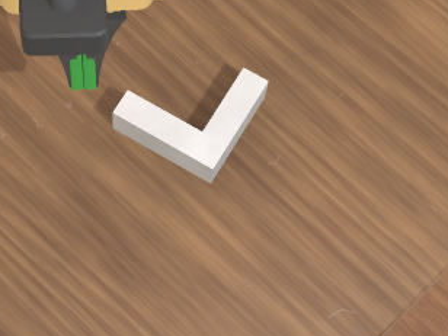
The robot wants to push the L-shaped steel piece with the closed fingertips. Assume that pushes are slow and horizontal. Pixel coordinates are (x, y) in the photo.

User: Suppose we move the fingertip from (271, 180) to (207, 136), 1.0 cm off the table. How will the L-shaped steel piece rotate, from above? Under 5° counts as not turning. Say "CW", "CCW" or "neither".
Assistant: neither
